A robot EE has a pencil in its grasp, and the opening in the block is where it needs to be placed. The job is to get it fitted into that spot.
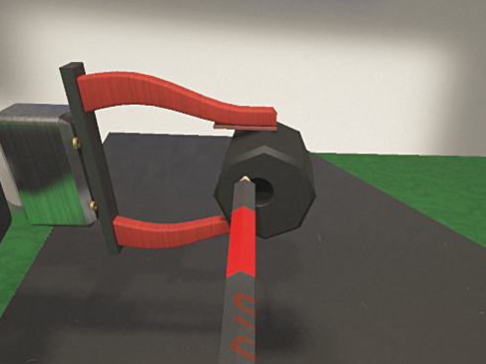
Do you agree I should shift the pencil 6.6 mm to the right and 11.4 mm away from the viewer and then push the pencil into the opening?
No. Swing the pencil's back end 3 degrees to the left, pivoting on its leading end. Then make that move, and push it straight in.
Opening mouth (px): (258,192)
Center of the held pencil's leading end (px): (245,177)
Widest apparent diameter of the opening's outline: 30 px
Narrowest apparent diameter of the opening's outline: 27 px
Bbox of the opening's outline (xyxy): [243, 178, 273, 205]
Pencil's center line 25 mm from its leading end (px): (244,204)
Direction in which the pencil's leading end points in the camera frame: [-0.07, -0.58, 0.81]
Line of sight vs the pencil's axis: 24 degrees
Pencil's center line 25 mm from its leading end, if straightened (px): (240,204)
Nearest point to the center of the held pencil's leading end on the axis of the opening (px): (257,203)
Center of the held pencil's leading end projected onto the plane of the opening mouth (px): (247,167)
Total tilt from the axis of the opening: 3 degrees
